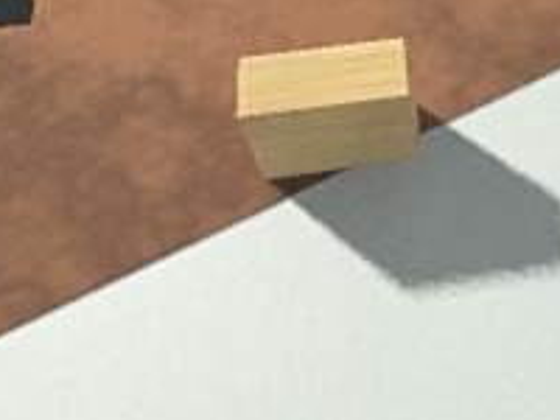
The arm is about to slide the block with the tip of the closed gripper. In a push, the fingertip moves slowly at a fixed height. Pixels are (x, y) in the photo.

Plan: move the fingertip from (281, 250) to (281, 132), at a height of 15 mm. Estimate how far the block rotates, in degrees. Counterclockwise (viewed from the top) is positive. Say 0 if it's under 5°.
-27
